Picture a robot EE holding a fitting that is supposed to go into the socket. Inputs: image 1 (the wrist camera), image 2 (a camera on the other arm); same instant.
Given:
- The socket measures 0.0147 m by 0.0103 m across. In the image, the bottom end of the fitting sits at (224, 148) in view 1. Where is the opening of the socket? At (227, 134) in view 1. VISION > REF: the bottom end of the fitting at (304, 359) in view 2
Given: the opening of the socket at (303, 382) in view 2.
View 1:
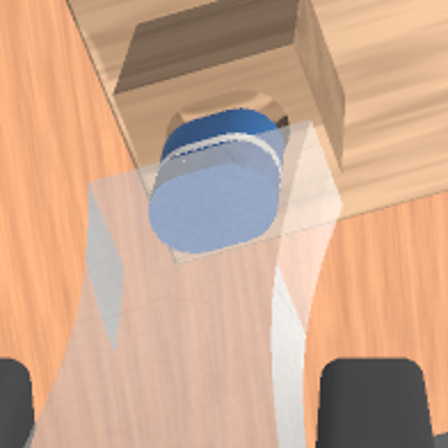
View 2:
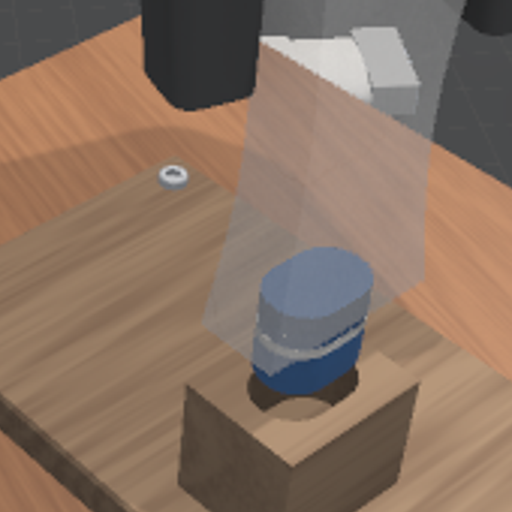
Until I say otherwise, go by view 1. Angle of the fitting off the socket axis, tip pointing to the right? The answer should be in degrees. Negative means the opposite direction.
0
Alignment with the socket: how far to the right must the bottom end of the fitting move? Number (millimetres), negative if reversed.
0.1
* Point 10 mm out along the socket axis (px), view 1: (218, 181)
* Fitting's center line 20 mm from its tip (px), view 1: (204, 252)
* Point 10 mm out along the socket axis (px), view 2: (312, 320)
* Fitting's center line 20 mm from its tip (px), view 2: (325, 227)
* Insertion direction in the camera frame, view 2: [0.01, 0.72, 0.69]
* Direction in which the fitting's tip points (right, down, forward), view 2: [0.00, 0.73, 0.69]
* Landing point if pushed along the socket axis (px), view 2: (301, 381)
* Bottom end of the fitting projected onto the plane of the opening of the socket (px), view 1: (227, 132)
